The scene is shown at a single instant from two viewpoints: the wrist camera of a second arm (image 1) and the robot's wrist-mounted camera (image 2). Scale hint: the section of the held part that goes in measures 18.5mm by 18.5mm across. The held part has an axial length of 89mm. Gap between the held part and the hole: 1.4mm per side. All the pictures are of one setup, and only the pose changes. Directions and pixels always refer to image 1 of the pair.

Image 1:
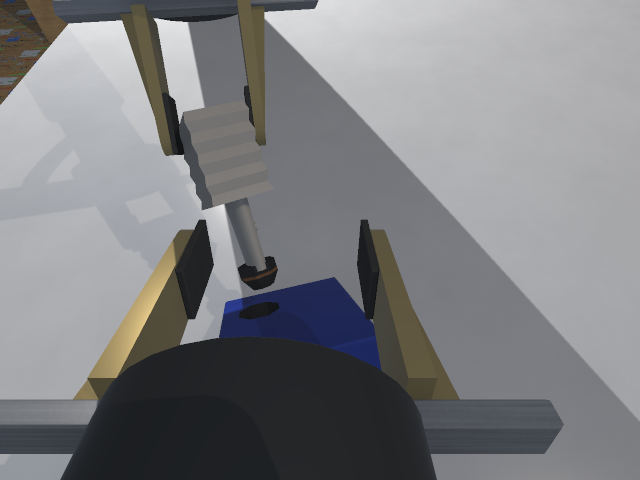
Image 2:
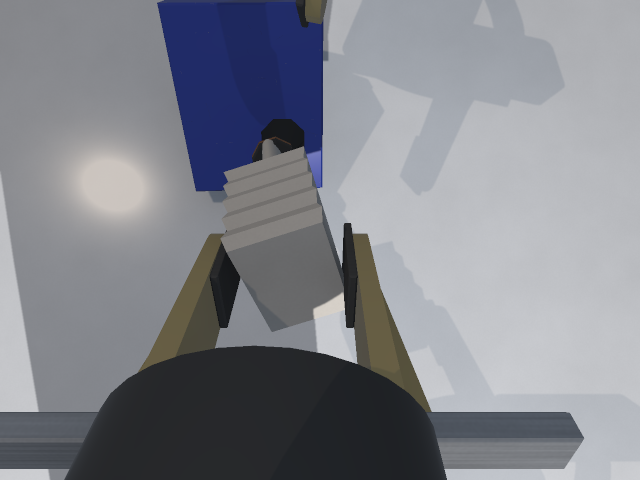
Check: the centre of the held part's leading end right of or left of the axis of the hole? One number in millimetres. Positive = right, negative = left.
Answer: 5
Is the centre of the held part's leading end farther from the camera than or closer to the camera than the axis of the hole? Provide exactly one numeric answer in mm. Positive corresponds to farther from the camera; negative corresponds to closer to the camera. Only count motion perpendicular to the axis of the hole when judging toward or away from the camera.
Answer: 0
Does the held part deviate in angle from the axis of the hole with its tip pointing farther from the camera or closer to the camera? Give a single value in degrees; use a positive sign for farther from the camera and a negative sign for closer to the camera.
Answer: -3.1
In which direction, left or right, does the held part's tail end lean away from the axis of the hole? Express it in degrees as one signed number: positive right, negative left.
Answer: -5.5
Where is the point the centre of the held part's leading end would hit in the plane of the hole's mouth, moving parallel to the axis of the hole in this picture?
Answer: (267, 307)
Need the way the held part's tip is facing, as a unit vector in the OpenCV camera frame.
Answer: [0.28, 0.95, 0.15]

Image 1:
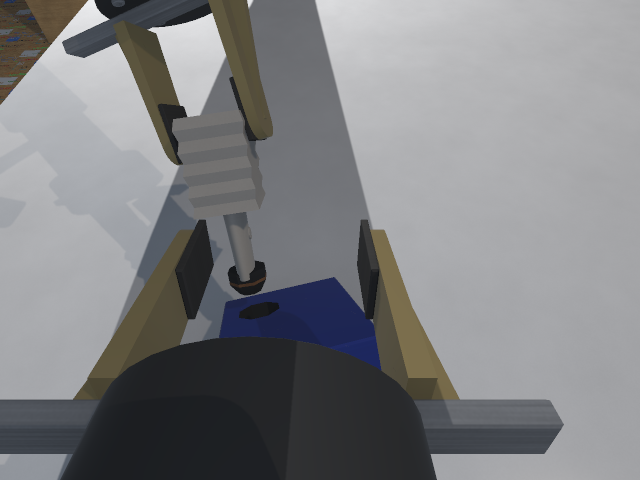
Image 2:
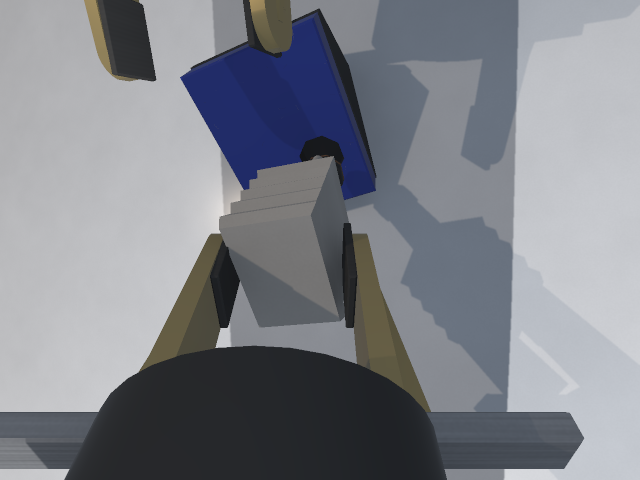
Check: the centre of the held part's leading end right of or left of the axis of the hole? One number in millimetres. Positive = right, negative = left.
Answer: -2
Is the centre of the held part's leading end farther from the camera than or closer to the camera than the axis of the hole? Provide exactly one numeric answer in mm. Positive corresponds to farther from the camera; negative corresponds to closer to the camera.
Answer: 3
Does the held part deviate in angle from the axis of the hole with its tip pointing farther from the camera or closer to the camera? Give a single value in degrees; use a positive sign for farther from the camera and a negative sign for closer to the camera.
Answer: 6.5
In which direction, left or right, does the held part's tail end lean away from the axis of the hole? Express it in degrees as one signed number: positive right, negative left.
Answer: 0.9
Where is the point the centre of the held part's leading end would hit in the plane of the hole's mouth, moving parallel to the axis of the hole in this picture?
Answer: (255, 309)
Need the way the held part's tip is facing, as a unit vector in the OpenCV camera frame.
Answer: [0.14, 0.95, 0.29]
